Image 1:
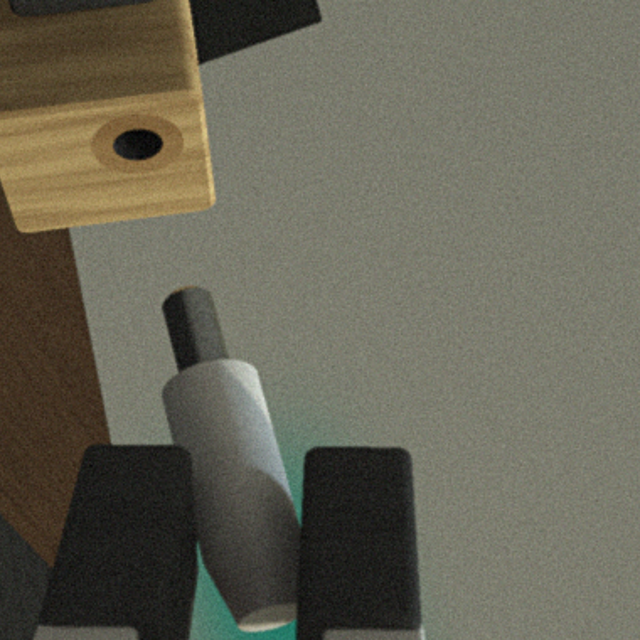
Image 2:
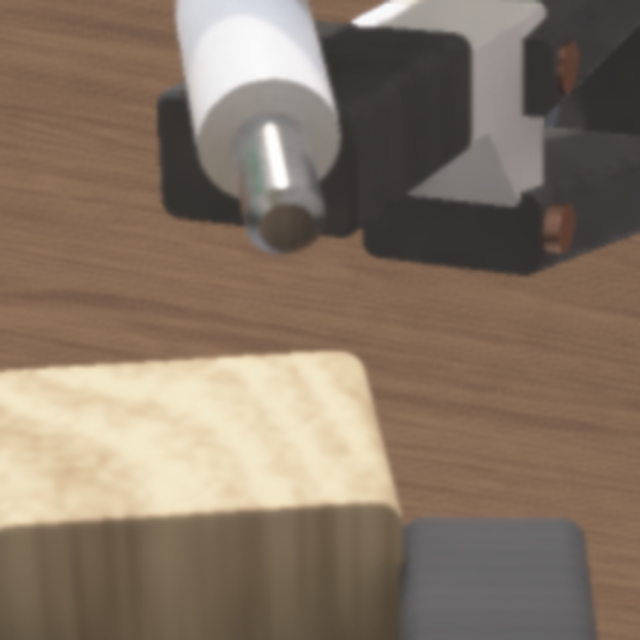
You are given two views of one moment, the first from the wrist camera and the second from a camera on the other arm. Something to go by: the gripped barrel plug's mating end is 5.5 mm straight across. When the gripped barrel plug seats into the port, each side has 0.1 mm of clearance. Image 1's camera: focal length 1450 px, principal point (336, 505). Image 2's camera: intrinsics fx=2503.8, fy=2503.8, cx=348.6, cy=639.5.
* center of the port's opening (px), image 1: (138, 144)
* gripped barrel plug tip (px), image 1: (185, 296)
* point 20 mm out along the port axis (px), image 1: (155, 291)
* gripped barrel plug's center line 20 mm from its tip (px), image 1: (230, 463)
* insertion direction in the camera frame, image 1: [-0.15, -0.90, 0.40]
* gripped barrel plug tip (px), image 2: (287, 227)
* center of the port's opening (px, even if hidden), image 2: (237, 470)
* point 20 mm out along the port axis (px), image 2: (211, 309)
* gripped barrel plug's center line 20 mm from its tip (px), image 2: (255, 75)
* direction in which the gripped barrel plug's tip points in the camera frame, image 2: [0.13, 0.67, -0.73]
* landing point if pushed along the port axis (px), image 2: (329, 417)
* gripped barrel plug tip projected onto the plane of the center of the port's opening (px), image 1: (161, 109)
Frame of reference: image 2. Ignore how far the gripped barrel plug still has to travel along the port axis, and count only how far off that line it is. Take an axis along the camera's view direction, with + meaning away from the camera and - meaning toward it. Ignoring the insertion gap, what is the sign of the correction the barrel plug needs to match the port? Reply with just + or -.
+
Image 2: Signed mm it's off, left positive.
-6.0 mm
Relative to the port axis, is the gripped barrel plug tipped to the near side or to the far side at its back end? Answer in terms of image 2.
near side
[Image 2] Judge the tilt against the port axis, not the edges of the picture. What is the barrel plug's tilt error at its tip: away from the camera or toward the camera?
The tip is off by 6° away from the camera.
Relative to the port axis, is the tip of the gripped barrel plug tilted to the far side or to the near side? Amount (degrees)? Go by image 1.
1° to the near side
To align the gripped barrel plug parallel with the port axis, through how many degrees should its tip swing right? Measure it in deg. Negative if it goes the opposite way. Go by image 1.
6
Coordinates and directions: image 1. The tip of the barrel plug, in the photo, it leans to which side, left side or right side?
left
